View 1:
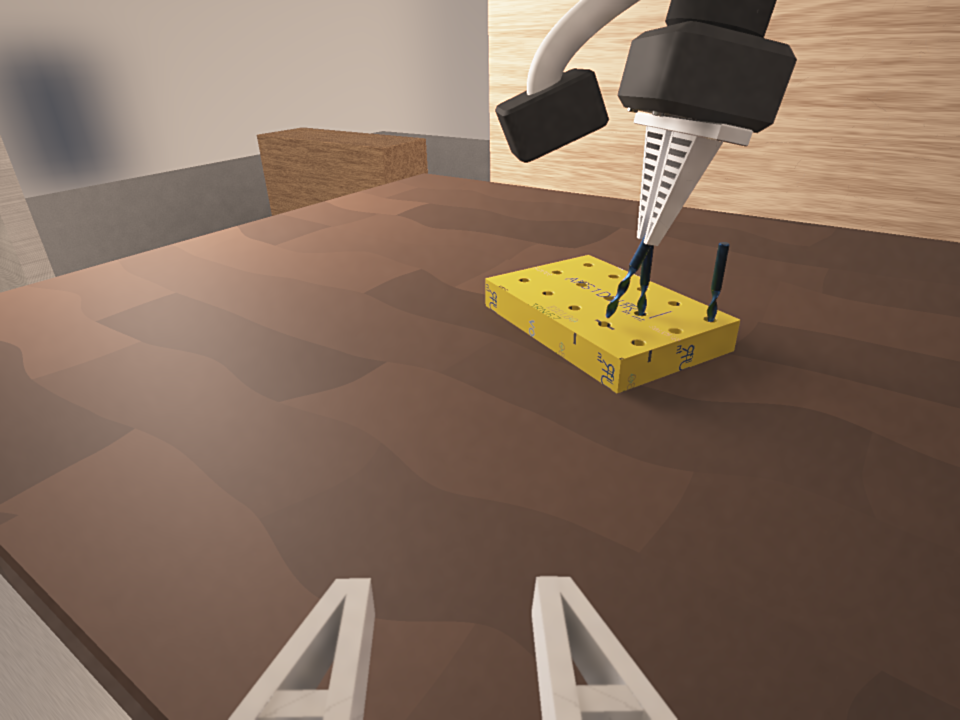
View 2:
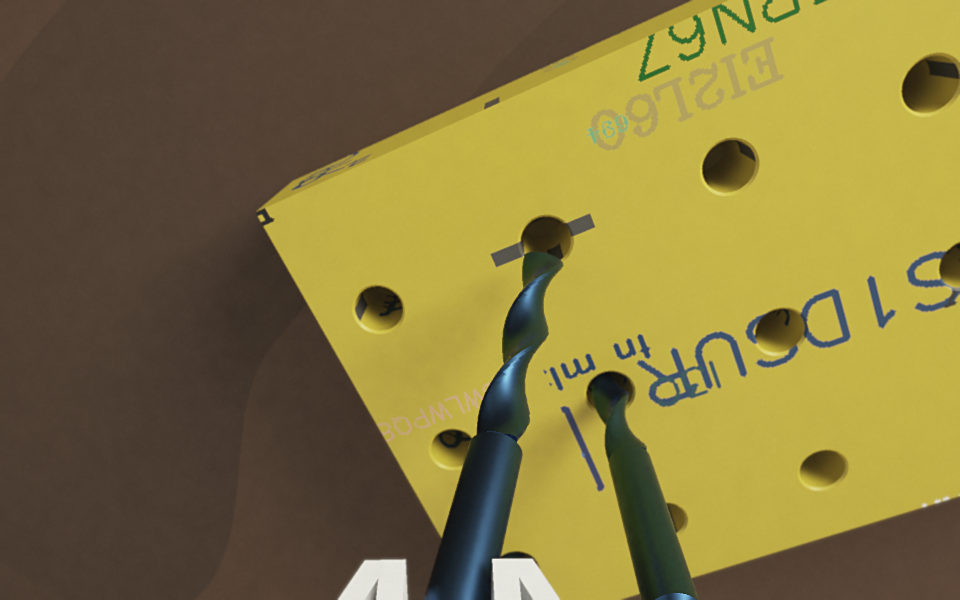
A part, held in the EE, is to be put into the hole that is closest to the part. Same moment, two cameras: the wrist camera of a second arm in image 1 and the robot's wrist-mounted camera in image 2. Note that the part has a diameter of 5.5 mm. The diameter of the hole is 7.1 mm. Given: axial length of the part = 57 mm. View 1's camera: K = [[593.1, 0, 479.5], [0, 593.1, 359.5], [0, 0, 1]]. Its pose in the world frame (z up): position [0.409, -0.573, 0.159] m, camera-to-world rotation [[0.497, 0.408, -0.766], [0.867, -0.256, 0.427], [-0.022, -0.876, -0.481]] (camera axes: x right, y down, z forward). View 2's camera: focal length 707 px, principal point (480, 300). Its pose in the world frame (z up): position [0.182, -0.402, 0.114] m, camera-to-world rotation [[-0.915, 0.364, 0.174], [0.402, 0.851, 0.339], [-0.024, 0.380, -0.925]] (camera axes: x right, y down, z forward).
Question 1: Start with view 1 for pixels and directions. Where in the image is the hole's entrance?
(604, 324)
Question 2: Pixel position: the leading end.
(607, 315)
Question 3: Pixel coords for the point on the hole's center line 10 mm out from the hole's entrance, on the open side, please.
(606, 307)
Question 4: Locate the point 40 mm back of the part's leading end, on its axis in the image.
(641, 252)
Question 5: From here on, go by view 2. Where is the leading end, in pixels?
(543, 260)
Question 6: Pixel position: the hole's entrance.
(545, 241)
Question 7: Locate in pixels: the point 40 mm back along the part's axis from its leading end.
(478, 518)
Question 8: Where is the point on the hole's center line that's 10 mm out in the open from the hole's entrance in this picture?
(550, 265)
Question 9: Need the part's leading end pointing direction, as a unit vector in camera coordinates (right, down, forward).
[0.22, -0.63, 0.75]
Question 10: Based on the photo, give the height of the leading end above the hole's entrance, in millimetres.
5.0 mm
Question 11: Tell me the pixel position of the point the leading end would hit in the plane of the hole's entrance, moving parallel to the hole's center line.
(541, 248)
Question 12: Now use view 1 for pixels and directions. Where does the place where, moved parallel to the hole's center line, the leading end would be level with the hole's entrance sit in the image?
(606, 324)
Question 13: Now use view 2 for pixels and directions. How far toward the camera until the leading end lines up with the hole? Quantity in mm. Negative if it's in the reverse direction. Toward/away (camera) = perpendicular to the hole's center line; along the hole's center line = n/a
0.9
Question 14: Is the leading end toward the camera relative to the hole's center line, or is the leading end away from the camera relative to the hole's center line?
Away
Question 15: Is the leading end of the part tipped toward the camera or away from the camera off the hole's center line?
Toward
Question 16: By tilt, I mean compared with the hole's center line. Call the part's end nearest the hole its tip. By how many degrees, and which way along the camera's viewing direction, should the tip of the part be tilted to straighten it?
15° away from the camera
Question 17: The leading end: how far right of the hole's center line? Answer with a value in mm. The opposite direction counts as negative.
-0.7
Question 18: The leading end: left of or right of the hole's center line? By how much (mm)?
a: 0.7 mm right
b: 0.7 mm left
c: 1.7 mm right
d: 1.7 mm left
b
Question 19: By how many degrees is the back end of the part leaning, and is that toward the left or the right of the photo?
15°, toward the left.
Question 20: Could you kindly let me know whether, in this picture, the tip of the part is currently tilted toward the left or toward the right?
The tip is tilted toward the right.
